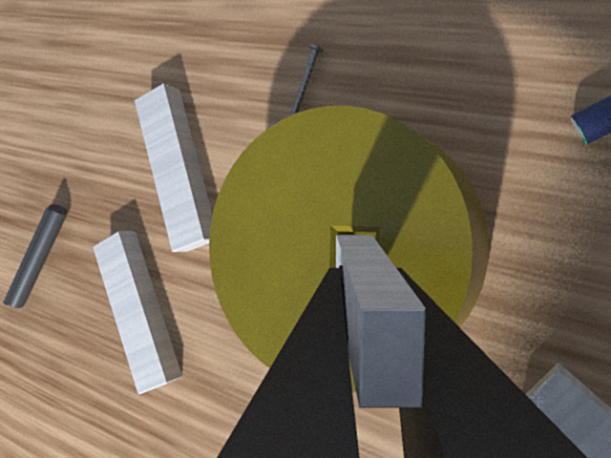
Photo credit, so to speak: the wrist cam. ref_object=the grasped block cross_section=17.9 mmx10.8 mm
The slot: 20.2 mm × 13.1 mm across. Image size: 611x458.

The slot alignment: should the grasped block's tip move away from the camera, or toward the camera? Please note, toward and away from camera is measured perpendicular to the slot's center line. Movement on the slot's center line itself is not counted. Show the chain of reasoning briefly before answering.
Tip at [353, 263], slot at [353, 263]
Gap along the axis ≈ 5.7 mm
Pushed straight in, it lands at [360, 262]
Its miss has a component of 6.6 px toward the camera
Scale that way ≈ 2.96 px/mm
Offset = 6.6 / 2.96 = 2.2 mm
Final answer: Away

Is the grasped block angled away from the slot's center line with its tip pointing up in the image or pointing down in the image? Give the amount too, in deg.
13 deg up

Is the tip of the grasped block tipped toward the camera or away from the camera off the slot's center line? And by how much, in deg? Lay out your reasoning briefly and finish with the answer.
Tip at [353, 263]
50 mm back along its center line: [374, 316]
If it were straight, that would be at [271, 274]
The difference has a component of 85.1 px toward the camera
At about 4.16 px/mm, that's 85.1 / 4.16 = 20.5 mm
Its tail end leans asin(20.5 / 50) = 24° that way, so its tip points away from the camera
Final answer: 24 deg away

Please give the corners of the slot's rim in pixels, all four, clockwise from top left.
[335, 231], [374, 232], [372, 296], [333, 293]

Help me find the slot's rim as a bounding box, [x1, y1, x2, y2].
[333, 231, 374, 296]

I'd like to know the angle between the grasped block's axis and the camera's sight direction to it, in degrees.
14

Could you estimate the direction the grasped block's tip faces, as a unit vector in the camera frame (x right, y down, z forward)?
[0.00, -0.16, 0.99]
